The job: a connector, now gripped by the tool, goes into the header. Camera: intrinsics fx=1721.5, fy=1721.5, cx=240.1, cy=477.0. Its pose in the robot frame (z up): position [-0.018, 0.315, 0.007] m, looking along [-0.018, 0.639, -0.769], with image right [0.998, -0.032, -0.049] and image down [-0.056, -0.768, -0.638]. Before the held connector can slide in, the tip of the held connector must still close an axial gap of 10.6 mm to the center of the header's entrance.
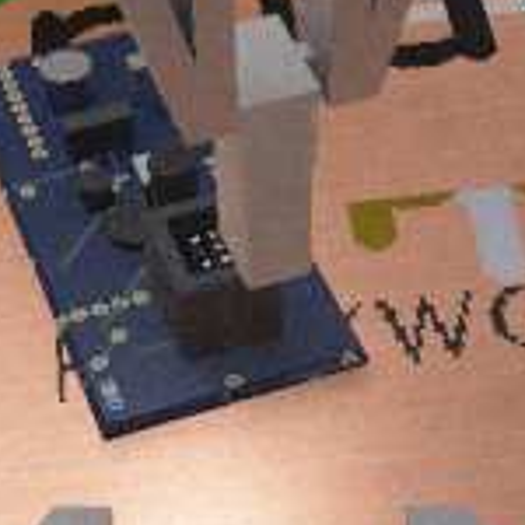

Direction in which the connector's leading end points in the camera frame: [0.03, 0.60, 0.80]
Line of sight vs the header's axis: 48°
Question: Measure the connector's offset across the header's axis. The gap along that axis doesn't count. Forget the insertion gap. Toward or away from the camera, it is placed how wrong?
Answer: Too much toward the camera
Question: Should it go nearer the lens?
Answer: No
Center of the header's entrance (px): (209, 238)
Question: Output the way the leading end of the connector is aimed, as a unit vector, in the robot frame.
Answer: [-0.02, 0.05, -1.00]
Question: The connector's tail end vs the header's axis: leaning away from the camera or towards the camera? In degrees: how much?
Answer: Towards, 3°
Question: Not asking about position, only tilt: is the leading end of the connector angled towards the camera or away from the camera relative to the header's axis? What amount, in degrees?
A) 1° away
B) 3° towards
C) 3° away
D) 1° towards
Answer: C
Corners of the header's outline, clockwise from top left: (162, 218), (226, 201), (257, 258), (191, 277)
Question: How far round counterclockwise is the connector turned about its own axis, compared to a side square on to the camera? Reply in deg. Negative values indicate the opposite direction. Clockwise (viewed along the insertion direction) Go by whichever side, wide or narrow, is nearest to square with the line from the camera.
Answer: 19
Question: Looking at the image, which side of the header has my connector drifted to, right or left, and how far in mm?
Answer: Right, 5.4 mm
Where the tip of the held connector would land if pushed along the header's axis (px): (268, 329)
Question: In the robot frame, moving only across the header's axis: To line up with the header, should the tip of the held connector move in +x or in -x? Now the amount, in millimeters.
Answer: -x, 5.7 mm
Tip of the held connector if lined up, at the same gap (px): (202, 160)
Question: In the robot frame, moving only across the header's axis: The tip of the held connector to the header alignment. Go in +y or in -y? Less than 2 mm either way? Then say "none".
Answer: +y
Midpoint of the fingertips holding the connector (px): (269, 95)
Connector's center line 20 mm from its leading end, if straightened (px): (255, 80)
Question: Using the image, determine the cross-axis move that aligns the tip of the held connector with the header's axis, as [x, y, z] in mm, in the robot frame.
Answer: [-5.7, 13.9, 0.0]
